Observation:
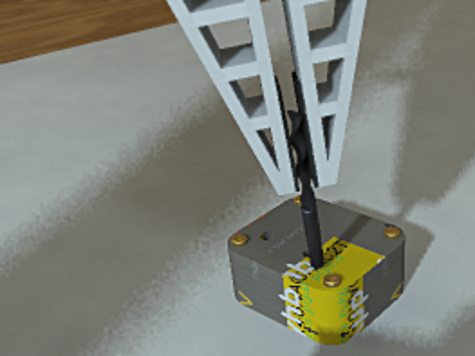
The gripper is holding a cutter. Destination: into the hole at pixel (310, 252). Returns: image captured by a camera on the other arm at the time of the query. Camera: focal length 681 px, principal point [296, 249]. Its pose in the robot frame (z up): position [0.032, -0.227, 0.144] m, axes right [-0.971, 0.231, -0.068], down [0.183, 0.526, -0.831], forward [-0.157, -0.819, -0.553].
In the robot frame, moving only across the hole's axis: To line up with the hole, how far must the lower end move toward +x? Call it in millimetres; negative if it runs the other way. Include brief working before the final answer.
Move to the right ≈ -2.0 mm, along [-0.98, 0.22, 0.00]
Move away from the viewer ≈ 10.1 mm, along [-0.22, -0.98, 0.00]
x: -2.0 × -0.98 + 10.1 × -0.22 = -0.3 mm
Answer: -0.3

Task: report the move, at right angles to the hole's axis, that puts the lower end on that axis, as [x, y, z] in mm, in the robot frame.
[-0.3, -10.3, 0.0]

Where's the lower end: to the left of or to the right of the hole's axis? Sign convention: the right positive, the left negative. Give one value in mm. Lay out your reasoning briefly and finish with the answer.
Lower end at [317, 263], hole at [310, 252]
Gap along the axis ≈ 2.5 mm
Pushed straight in, it lands at [317, 270]
Its miss has a component of 6.3 px to the right
Scale that way ≈ 3.17 px/mm
Offset = 6.3 / 3.17 = 2.0 mm
Answer: 2.0

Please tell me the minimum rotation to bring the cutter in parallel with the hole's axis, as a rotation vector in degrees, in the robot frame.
[19, -7, 0]

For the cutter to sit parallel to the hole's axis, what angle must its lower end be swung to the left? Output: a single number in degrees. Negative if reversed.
3

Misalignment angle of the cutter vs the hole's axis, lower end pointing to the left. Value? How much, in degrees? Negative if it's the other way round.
-3

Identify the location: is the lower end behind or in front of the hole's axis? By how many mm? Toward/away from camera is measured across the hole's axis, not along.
in front, 10.1 mm

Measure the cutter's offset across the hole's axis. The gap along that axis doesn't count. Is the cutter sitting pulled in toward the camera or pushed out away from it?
Pulled in toward the camera, 10.1 mm.

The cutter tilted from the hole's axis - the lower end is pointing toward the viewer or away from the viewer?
away

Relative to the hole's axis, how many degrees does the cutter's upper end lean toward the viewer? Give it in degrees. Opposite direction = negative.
20

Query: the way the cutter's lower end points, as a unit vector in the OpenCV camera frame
[0.11, 0.59, 0.80]

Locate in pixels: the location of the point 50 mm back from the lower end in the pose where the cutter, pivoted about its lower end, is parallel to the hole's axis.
[308, 110]
